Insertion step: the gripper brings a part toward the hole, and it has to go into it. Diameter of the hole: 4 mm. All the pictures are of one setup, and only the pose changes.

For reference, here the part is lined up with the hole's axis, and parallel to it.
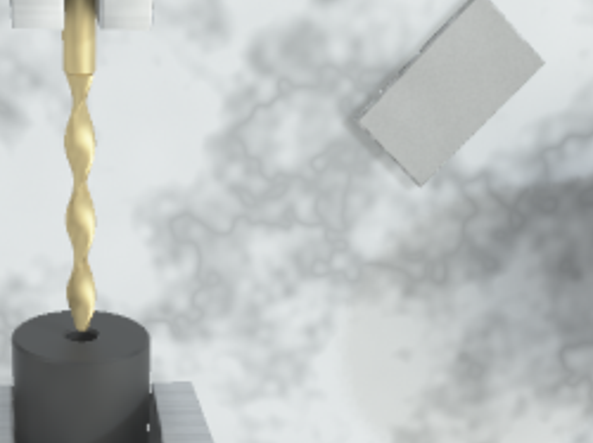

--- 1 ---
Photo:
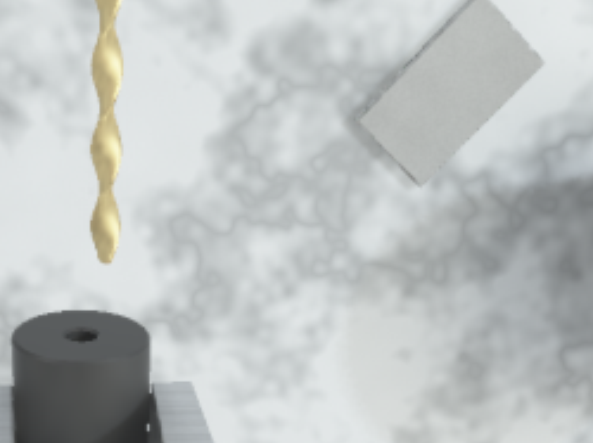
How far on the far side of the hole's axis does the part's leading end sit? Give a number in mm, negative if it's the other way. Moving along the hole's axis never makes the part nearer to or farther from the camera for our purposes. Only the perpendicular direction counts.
1

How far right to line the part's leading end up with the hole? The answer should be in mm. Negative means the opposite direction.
-3

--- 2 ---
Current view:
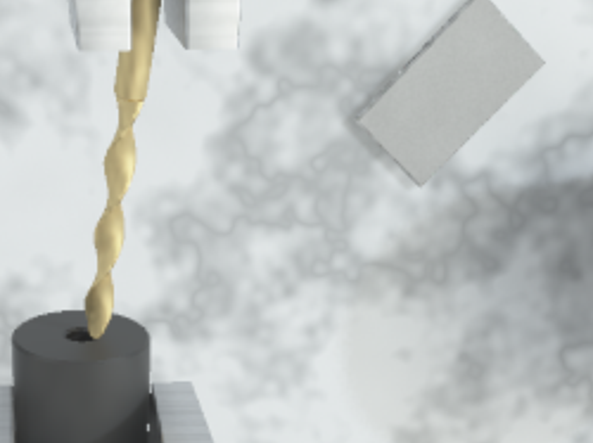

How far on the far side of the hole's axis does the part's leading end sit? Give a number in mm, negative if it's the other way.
0

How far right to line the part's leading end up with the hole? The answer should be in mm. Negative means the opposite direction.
-2

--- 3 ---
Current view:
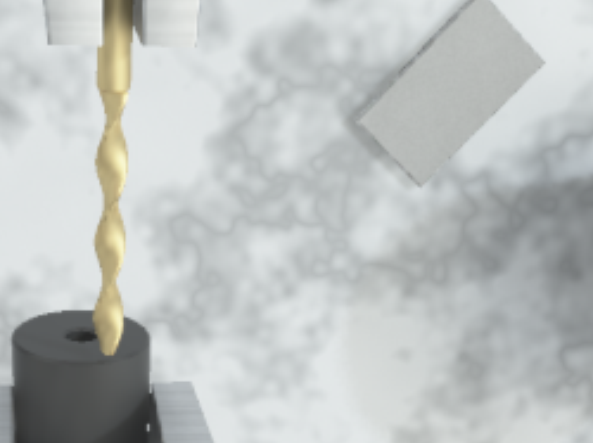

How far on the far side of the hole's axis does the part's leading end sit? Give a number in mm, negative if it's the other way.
-7

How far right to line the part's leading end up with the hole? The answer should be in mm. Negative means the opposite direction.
-3

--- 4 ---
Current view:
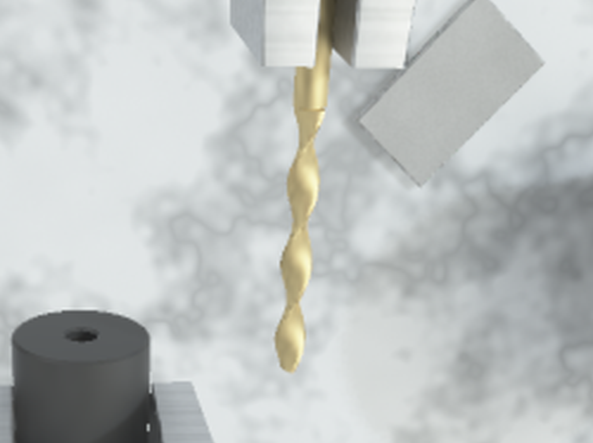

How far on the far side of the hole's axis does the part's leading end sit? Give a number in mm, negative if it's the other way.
-8

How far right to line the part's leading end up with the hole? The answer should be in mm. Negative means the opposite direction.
-25

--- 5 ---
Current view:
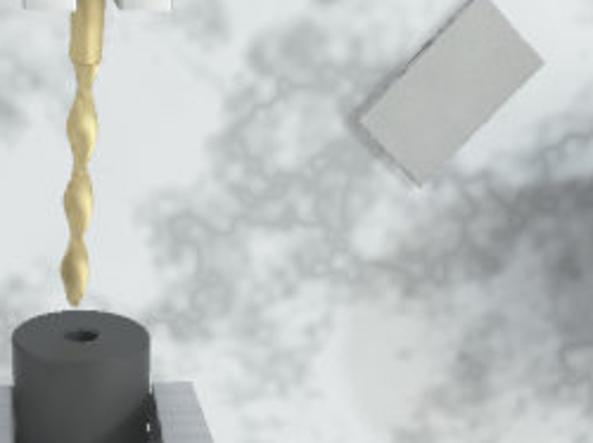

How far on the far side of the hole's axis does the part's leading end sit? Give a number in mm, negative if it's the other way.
4

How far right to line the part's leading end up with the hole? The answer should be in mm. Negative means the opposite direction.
1
